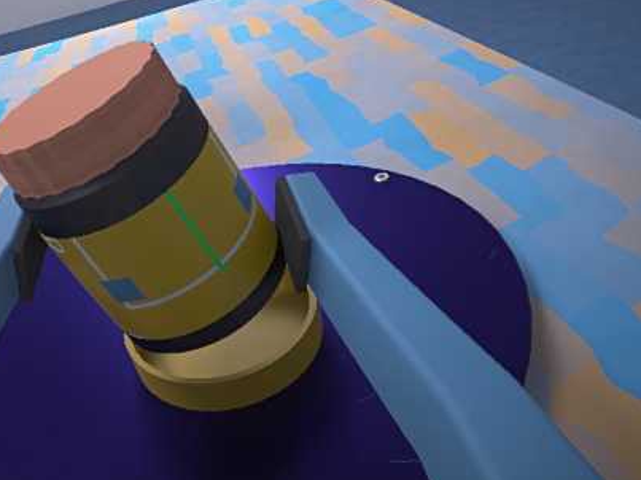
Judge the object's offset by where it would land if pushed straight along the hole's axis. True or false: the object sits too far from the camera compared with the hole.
False
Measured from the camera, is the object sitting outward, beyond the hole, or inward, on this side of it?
Inward
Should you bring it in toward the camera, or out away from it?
Out away from it
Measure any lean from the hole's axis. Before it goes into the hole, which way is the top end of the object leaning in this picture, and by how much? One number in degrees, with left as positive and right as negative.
15°
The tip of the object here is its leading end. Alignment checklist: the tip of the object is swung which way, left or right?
right
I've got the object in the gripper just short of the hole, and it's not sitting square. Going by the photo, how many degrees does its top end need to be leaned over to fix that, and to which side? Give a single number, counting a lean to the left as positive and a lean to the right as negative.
-15°
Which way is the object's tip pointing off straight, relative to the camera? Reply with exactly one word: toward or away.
toward
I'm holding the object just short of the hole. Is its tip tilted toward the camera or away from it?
Toward the camera.
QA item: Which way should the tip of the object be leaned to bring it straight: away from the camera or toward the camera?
The tip should be leaned 2° away from the camera.
